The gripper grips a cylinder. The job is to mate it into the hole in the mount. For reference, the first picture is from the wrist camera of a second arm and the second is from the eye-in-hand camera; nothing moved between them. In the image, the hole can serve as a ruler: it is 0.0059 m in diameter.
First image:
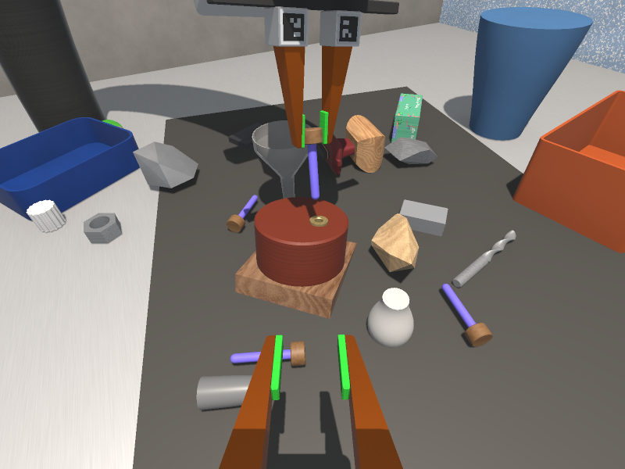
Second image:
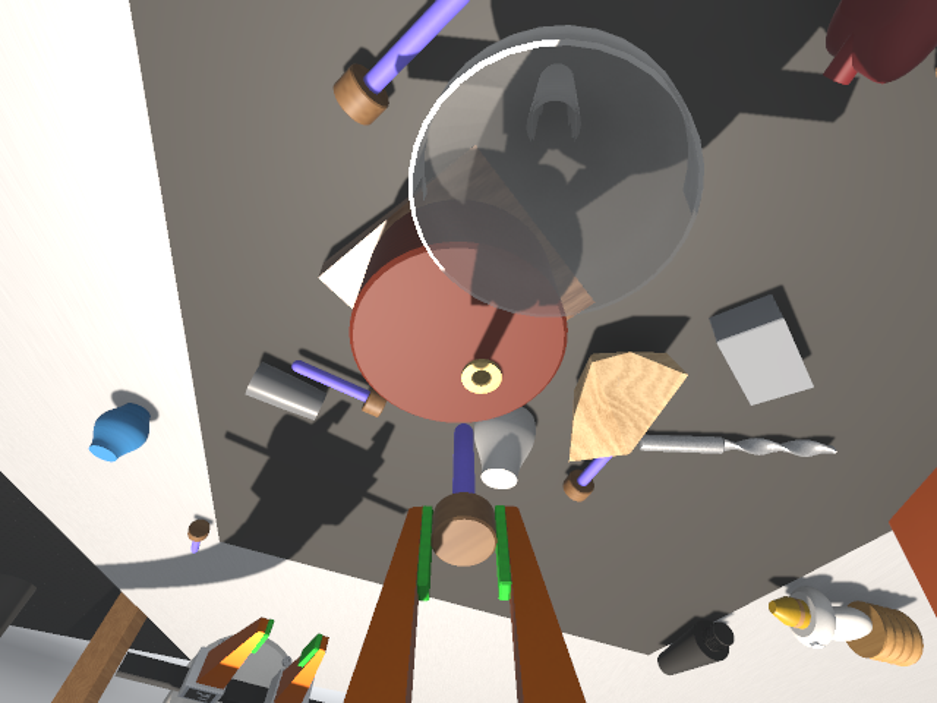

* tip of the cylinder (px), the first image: (315, 199)
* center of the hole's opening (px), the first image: (318, 220)
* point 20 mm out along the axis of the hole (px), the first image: (320, 195)
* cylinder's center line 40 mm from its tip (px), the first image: (311, 139)
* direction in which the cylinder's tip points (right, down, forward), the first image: [0.07, 0.93, 0.37]
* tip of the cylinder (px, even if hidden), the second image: (463, 427)
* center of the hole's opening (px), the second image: (481, 378)
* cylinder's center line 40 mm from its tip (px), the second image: (463, 522)
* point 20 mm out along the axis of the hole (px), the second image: (483, 420)
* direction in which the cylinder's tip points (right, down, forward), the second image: [-0.01, -0.41, 0.91]
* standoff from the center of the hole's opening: 19.5 mm
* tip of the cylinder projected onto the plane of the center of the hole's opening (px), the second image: (463, 386)
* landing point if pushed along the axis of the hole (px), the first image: (314, 224)
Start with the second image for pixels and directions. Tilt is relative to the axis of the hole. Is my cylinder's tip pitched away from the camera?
Yes.
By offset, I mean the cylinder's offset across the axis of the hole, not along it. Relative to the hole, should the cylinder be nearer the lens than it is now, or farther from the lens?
Nearer
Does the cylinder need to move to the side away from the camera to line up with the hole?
No
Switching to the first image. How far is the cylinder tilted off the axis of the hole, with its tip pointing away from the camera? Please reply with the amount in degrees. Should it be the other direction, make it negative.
-10
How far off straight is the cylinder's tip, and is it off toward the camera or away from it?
10°, toward the camera
